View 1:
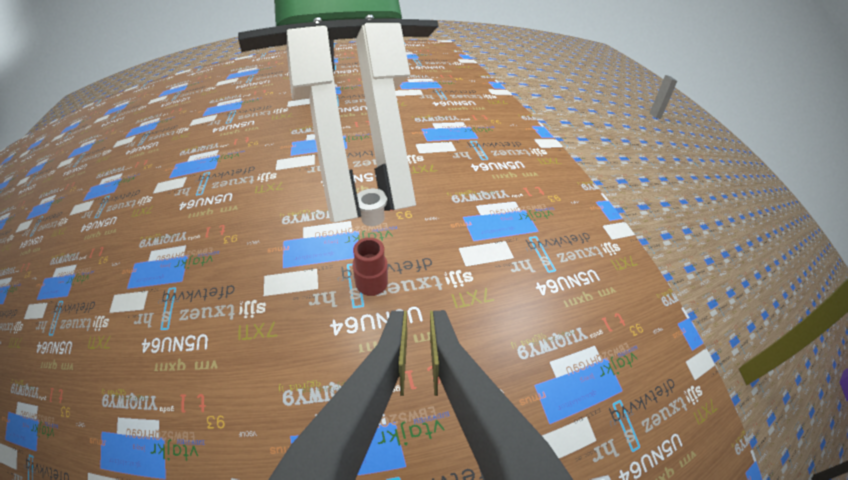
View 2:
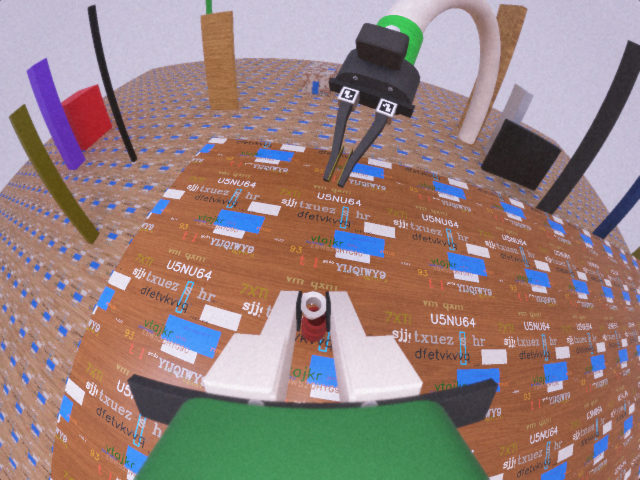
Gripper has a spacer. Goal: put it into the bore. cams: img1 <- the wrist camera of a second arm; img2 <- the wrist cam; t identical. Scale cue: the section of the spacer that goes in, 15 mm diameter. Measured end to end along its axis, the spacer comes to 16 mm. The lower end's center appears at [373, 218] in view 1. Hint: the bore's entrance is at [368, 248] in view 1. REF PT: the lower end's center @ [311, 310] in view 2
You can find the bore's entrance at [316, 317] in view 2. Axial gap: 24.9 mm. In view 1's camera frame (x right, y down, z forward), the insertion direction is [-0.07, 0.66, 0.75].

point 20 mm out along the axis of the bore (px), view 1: [367, 228]
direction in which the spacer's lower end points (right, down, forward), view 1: [-0.01, 0.70, 0.71]
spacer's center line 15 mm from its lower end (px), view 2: [313, 304]
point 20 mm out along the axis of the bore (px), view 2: [317, 309]
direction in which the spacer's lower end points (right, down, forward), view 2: [-0.12, 0.54, 0.83]
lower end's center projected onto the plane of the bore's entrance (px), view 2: [310, 320]
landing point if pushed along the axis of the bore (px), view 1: [374, 243]
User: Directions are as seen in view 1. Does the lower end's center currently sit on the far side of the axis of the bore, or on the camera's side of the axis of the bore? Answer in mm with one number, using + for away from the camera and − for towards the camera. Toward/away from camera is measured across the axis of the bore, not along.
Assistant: +3.9
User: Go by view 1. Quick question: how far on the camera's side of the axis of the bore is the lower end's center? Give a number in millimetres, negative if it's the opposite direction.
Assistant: -3.9
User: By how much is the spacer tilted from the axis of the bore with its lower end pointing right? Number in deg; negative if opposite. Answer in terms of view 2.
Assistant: -3
